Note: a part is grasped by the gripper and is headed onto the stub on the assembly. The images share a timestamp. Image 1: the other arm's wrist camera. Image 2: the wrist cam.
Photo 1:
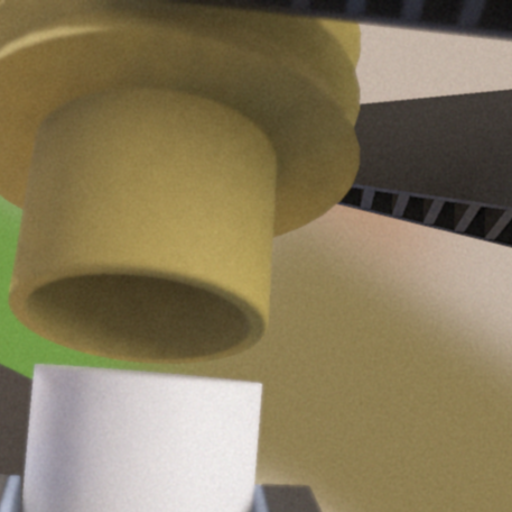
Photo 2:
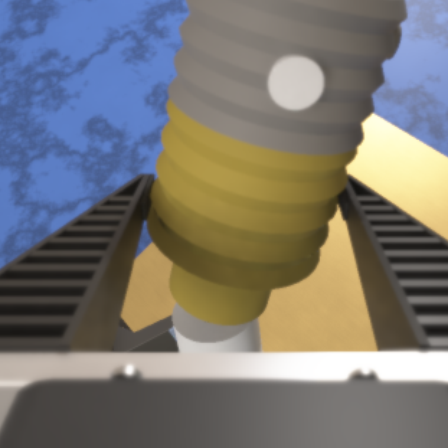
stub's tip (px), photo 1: (148, 374)
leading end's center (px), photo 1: (137, 320)
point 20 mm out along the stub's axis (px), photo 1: (162, 201)
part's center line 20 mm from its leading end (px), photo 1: (153, 173)
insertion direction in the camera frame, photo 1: [-0.08, 0.99, -0.05]
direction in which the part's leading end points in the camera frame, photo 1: [-0.10, 0.92, -0.38]
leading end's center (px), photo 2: (219, 288)
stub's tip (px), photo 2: (214, 309)
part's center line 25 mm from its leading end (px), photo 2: (237, 220)
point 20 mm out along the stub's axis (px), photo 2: (205, 257)
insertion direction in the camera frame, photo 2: [0.11, 0.89, 0.44]
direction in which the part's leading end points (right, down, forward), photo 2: [-0.23, 0.89, 0.40]
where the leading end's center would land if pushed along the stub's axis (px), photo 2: (221, 303)
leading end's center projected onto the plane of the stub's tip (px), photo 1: (132, 372)

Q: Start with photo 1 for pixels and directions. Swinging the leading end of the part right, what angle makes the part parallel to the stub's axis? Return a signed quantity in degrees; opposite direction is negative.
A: 1

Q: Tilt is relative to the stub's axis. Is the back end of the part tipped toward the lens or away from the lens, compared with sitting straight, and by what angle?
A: Away from the lens, 19°

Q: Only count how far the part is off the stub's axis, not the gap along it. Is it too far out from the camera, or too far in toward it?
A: Too far out from the camera, 2 mm.

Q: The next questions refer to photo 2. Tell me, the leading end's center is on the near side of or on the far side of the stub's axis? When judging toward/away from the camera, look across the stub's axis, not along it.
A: far side

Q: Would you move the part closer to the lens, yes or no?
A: Yes
